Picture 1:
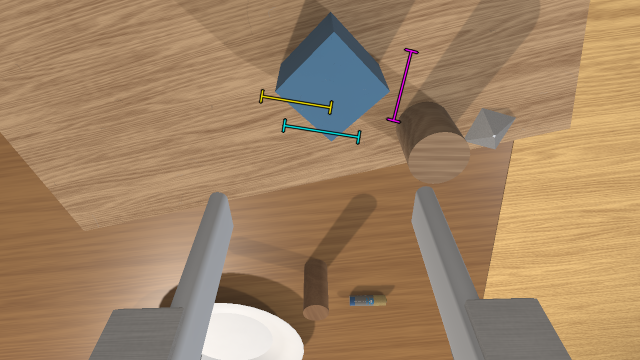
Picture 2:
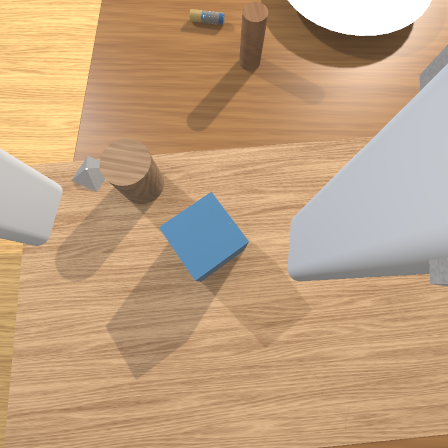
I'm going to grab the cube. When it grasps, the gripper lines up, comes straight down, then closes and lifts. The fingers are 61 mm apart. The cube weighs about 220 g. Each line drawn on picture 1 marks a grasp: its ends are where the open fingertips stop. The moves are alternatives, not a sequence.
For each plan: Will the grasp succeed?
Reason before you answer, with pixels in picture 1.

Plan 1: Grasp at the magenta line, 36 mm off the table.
Open fingertips: [393, 120] and [411, 51]
Way in: clear.
Between the pads: nothing. They close 7 mm to the side of it.
Answer: No.

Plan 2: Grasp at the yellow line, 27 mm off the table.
Open fingertips: [261, 96] and [330, 107]
Way in: a finger hits the cube at [333, 134].
Answer: No.
